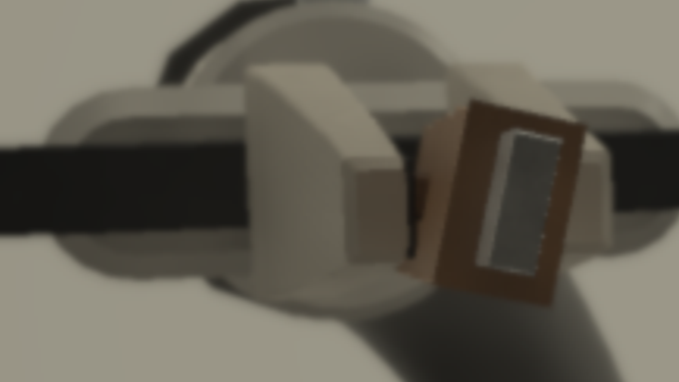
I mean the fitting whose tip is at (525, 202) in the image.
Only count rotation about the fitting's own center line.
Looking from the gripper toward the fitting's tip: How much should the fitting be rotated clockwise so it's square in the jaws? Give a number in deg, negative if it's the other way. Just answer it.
+14
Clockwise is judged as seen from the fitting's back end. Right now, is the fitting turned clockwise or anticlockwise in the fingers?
Anticlockwise
